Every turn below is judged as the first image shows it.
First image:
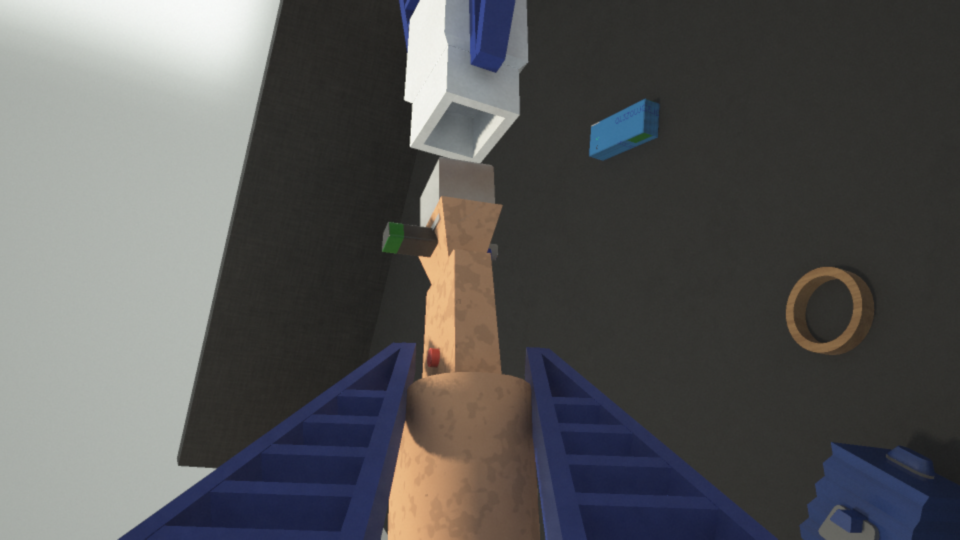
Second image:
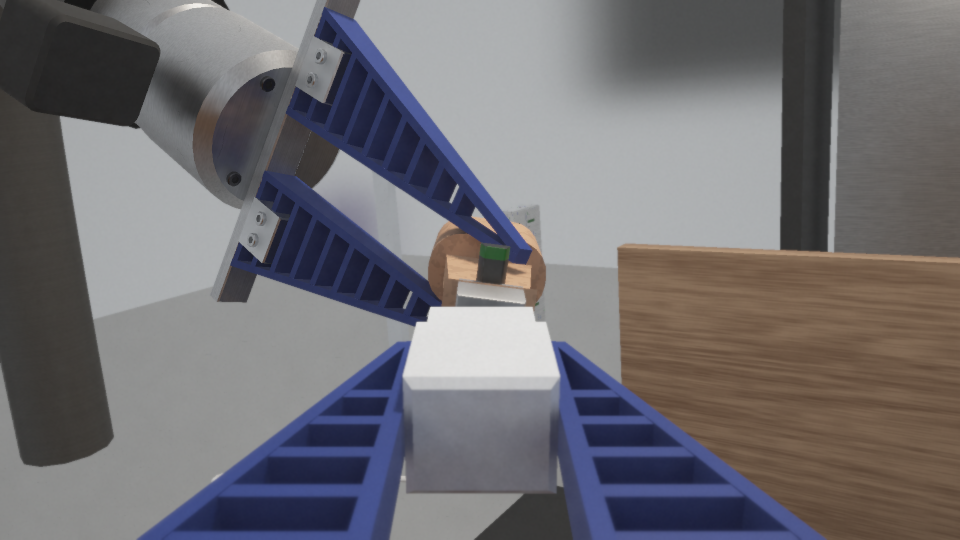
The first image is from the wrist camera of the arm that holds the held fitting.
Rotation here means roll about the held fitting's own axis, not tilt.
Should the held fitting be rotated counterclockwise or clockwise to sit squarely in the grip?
counterclockwise
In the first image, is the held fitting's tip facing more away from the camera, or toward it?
away
